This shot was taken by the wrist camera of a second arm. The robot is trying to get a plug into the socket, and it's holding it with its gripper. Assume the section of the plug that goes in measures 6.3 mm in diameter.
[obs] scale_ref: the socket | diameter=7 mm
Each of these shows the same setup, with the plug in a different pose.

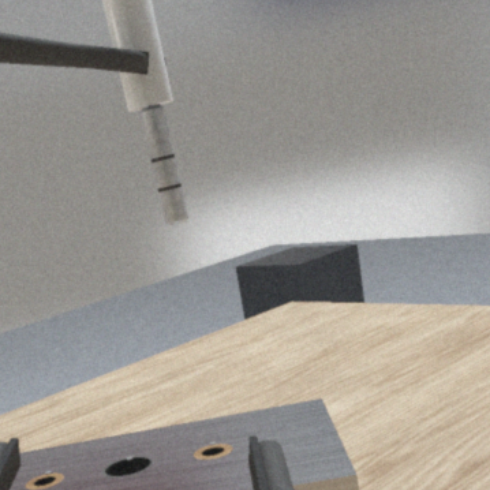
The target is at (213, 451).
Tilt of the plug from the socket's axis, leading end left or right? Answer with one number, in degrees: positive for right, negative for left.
2
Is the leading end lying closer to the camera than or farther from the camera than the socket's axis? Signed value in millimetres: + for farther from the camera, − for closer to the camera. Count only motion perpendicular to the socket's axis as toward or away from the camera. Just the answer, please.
0.3

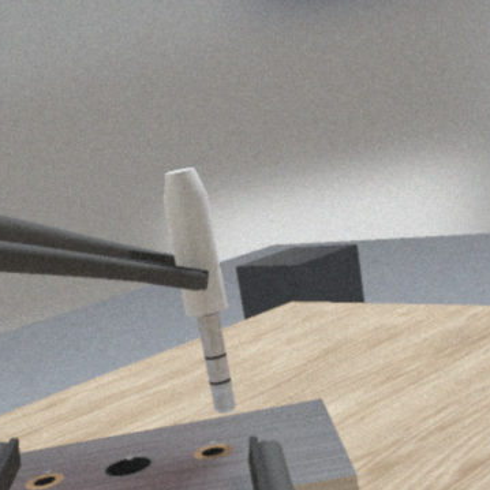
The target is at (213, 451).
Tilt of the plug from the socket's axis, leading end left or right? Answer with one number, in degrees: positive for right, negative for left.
0
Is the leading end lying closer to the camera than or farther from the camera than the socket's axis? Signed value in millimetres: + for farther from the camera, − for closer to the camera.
2.0

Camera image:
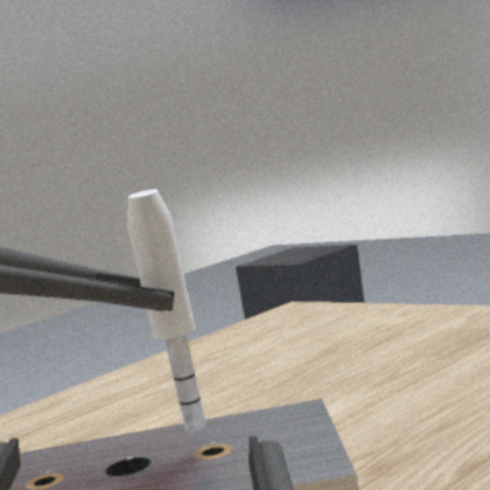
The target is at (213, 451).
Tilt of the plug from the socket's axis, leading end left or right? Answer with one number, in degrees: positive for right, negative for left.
1
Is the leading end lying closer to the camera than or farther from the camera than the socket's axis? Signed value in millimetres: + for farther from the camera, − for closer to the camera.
0.8

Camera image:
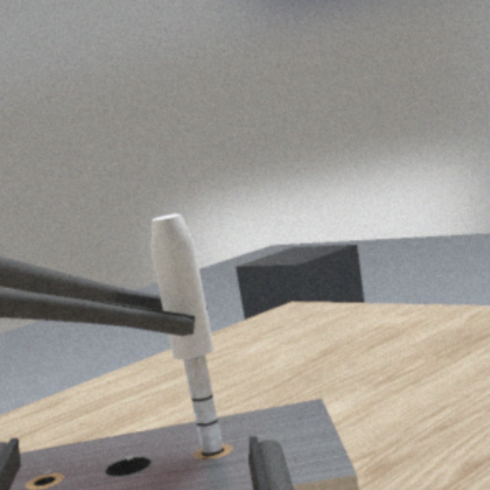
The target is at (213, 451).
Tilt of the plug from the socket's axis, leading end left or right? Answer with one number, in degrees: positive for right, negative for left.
0
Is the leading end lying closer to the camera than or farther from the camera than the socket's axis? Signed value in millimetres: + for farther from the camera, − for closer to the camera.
0.0

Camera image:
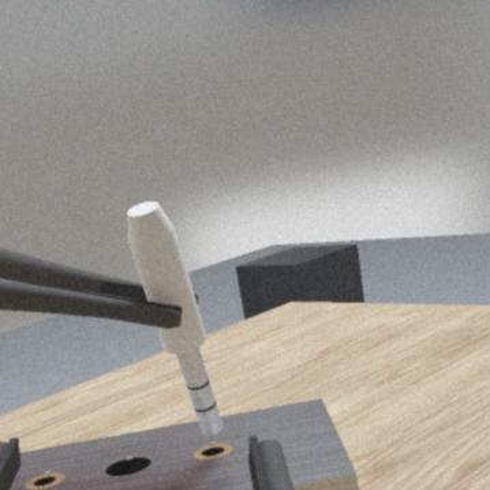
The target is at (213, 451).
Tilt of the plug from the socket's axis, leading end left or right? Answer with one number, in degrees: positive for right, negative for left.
5
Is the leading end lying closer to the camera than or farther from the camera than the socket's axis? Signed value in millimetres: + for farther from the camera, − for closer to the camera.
-4.1

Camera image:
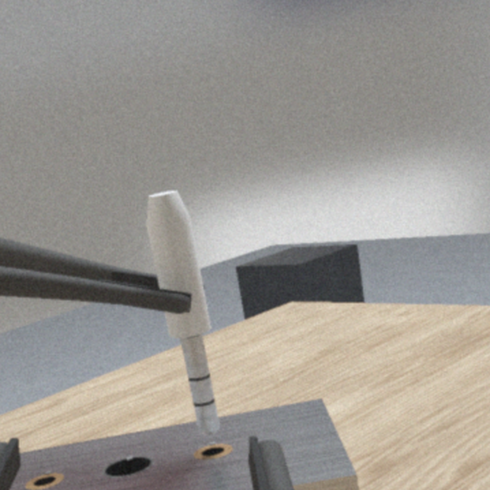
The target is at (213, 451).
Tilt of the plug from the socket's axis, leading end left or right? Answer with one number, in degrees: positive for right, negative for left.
0
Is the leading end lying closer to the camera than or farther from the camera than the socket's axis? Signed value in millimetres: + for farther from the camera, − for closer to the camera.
0.0

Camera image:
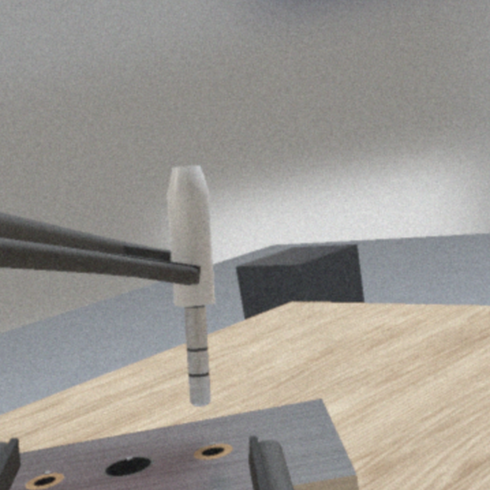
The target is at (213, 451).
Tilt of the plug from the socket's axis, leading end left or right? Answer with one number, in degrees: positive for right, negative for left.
-8
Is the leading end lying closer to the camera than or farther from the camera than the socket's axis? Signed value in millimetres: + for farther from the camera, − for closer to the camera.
9.0

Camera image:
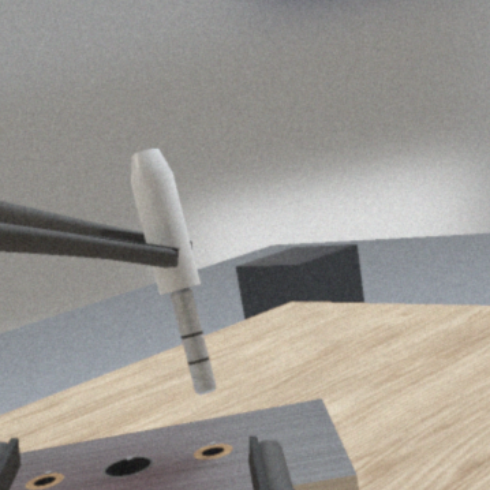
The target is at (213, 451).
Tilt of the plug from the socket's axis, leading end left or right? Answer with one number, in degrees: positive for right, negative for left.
3
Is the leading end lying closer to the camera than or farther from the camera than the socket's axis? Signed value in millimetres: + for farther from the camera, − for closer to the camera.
-0.3
